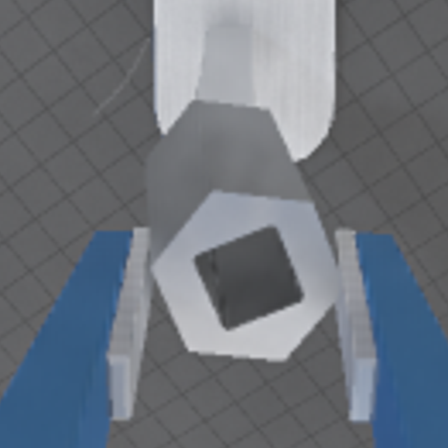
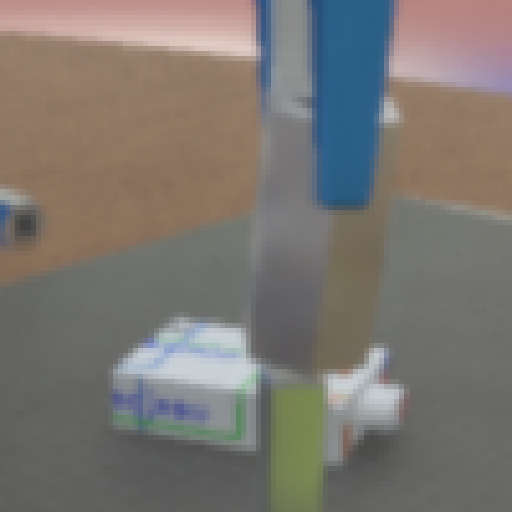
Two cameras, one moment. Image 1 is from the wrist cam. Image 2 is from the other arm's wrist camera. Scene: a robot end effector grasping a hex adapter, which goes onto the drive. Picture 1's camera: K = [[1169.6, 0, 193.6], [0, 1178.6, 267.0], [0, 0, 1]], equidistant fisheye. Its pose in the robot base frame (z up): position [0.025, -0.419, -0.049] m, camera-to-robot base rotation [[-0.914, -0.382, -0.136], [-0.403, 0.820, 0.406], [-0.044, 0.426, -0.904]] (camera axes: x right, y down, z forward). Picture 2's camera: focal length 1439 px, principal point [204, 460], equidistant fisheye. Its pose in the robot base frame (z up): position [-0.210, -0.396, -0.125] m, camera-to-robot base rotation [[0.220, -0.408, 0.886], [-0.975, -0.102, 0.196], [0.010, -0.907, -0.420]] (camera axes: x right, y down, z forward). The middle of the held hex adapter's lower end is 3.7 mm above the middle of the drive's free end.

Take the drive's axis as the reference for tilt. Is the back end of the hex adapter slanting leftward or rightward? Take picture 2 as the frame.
It slants rightward.

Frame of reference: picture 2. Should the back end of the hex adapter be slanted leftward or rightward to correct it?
It should be slanted leftward.

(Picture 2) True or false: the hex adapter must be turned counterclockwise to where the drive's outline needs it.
False

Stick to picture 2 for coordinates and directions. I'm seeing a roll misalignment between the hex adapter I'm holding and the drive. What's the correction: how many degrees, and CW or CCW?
22° CW

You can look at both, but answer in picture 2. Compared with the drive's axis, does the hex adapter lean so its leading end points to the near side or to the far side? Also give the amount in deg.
5 deg to the far side

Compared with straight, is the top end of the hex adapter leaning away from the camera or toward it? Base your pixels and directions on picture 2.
Toward
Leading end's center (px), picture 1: [221, 168]
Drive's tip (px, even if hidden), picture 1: [221, 170]
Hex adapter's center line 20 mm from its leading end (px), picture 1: [233, 215]
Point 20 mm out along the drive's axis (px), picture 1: [218, 225]
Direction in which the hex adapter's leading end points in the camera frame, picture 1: [-0.06, -0.38, 0.92]
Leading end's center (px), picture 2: [303, 349]
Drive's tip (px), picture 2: [292, 371]
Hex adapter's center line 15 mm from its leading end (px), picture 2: [314, 262]
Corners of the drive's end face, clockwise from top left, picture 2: [262, 364], [309, 361], [323, 379], [274, 382]
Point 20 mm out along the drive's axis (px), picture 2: [296, 252]
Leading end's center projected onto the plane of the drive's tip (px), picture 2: [303, 370]
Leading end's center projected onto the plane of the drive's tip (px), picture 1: [221, 159]
